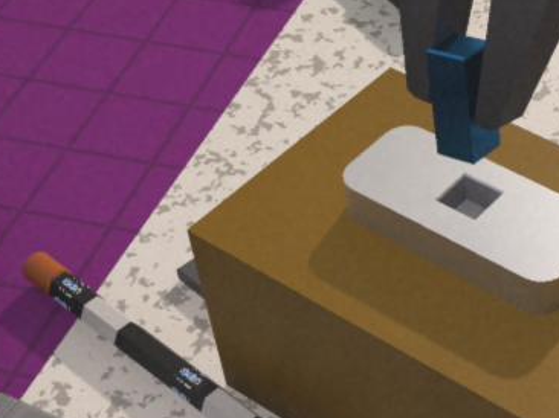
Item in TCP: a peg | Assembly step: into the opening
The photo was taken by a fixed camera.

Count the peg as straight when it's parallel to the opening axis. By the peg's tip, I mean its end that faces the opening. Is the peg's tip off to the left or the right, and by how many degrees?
The right, 3°

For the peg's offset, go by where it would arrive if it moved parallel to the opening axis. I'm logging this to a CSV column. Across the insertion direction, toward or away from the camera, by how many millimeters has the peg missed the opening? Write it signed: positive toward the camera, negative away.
2.0

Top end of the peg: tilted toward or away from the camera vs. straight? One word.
away

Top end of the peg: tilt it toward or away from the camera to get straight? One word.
toward
